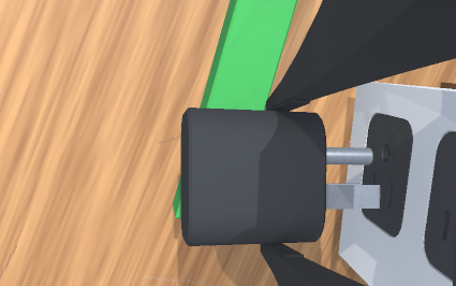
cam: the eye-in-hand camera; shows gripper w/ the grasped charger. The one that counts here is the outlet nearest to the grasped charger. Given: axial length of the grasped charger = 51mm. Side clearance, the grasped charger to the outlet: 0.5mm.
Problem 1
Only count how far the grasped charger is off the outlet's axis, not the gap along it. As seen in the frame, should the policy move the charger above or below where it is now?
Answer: Above
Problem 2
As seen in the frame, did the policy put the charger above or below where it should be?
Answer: Below
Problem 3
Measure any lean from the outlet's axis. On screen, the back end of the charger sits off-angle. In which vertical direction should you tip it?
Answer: Up
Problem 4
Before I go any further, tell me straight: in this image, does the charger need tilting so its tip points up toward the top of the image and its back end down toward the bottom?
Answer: No
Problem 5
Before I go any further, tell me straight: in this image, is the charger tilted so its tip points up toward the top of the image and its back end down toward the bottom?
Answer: Yes
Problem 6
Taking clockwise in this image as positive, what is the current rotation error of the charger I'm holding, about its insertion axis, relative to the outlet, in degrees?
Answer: -11.1°
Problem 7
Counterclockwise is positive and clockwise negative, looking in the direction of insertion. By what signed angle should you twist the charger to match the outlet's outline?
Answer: -11.1°
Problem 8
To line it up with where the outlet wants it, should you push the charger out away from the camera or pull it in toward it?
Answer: Push out
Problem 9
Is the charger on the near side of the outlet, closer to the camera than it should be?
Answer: Yes
